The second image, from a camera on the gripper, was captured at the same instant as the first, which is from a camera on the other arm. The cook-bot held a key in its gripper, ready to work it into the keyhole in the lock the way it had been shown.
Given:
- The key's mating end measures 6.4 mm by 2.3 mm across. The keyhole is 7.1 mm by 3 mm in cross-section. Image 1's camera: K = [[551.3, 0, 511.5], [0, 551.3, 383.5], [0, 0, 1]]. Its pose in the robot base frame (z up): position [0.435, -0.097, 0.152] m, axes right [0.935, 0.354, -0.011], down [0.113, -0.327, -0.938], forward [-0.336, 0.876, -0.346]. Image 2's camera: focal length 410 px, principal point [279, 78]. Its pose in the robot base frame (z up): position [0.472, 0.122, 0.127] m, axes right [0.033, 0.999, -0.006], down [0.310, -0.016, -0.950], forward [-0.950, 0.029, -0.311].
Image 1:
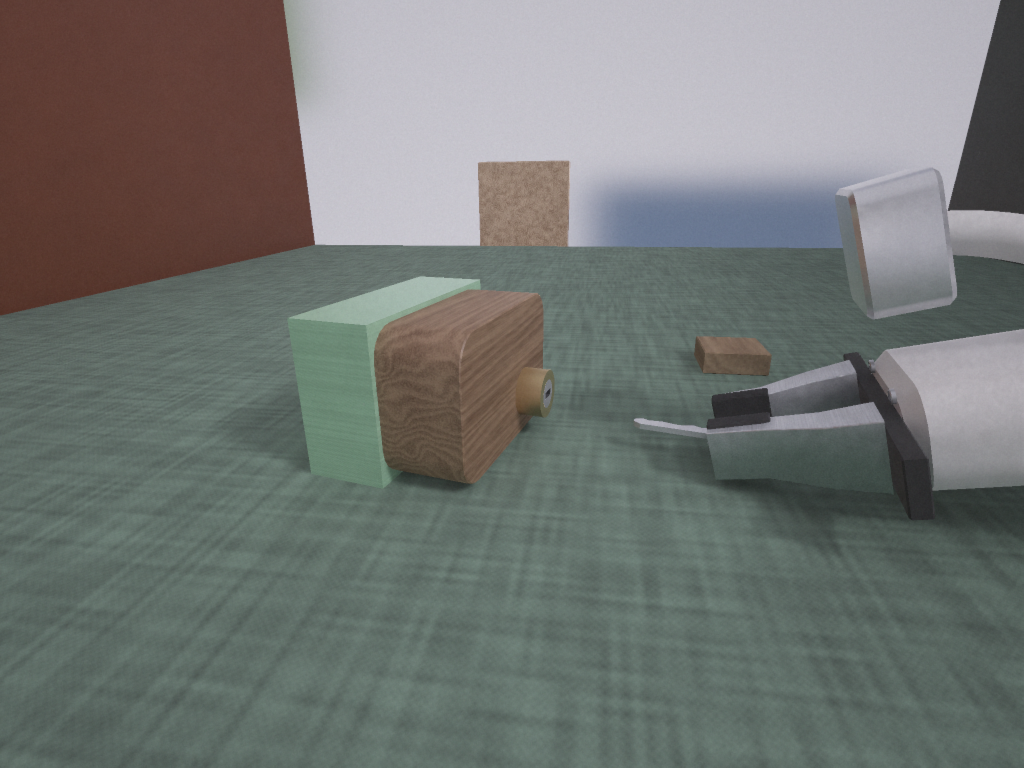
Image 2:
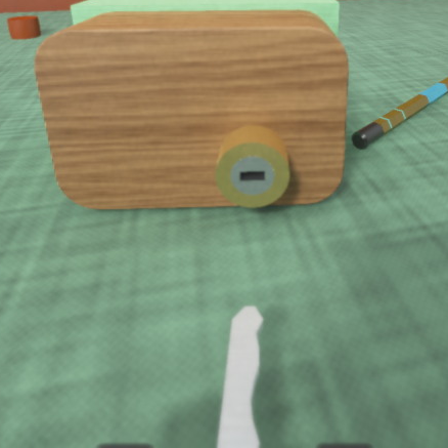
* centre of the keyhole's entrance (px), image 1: [547, 393]
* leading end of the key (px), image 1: [633, 422]
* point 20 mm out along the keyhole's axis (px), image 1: [593, 399]
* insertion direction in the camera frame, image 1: [-0.94, -0.11, 0.34]
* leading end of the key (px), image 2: [250, 310]
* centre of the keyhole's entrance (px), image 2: [252, 175]
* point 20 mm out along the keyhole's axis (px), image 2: [250, 221]
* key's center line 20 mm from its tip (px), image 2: [242, 419]
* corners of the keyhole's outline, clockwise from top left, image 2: [239, 171], [265, 170], [265, 180], [240, 180]
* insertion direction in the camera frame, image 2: [-0.03, -0.31, 0.95]
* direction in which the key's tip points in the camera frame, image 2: [-0.01, -0.31, 0.95]
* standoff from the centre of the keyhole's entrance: 37.6 mm
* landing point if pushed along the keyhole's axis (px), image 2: [254, 200]
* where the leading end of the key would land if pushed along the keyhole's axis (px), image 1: [547, 410]

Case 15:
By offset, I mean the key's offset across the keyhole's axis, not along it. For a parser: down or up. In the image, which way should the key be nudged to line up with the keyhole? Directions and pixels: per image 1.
up

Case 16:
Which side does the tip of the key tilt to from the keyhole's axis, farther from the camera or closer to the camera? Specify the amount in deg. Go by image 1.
farther, 1.3°

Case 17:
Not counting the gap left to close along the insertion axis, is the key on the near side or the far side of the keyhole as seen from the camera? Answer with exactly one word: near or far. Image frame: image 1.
far

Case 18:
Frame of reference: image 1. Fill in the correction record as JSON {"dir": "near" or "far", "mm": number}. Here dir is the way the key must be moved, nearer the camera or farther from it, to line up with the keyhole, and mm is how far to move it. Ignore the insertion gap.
{"dir": "near", "mm": 3.5}

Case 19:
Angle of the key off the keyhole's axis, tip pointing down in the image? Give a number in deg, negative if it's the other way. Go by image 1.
-0.7

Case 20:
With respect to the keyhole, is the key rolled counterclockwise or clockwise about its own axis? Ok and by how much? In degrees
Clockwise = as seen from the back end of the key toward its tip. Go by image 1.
clockwise, 0.9°
